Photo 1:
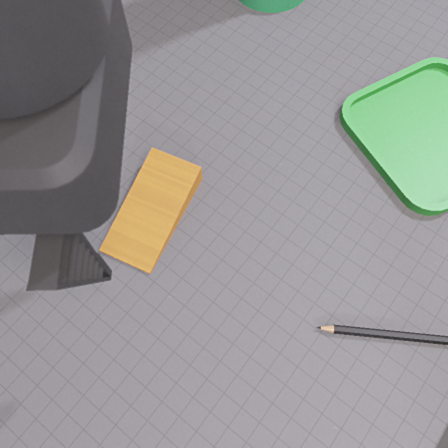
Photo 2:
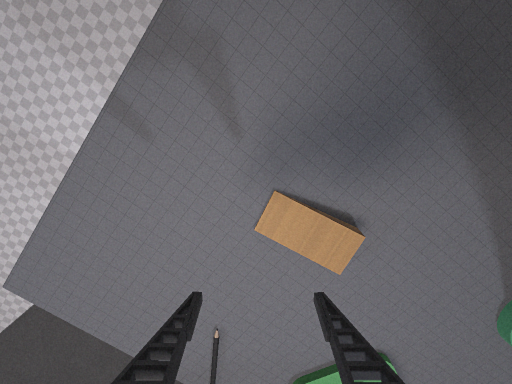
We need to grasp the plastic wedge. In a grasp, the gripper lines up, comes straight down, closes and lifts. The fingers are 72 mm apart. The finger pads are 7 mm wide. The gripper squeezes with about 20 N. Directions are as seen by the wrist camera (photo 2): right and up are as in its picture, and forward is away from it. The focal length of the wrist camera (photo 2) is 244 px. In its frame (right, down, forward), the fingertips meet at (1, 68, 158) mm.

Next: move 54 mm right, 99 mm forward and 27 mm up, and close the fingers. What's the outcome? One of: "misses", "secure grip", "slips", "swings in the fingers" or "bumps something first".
bumps something first

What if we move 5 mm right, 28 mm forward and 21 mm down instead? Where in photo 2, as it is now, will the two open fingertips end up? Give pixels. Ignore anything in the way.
(216, 308) and (311, 308)

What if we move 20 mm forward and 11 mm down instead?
(208, 299) and (307, 299)

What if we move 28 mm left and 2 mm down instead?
(159, 299) and (270, 299)
